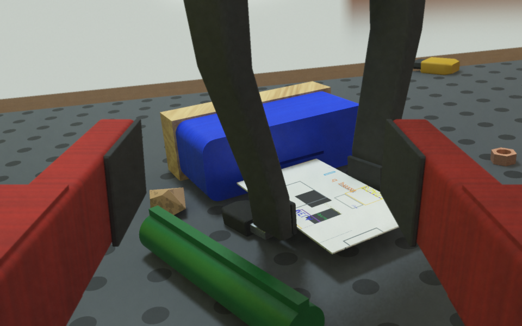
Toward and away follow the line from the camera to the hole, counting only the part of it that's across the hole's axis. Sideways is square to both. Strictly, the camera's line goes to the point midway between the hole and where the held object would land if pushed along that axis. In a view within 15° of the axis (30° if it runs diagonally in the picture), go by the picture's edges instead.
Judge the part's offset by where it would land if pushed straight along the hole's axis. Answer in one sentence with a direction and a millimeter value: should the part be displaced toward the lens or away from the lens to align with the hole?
It should be displaced 6.9 mm away from the lens.
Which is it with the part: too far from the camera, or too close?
Too close to the camera, 6.9 mm.
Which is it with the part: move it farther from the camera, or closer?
Move it farther from the camera, 6.9 mm.
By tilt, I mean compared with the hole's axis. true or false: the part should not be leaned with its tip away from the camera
false
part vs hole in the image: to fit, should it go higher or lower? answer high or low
high
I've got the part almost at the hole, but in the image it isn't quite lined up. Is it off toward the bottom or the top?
bottom
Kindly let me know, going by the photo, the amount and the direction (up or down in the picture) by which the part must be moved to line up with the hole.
Up, 6.3 mm
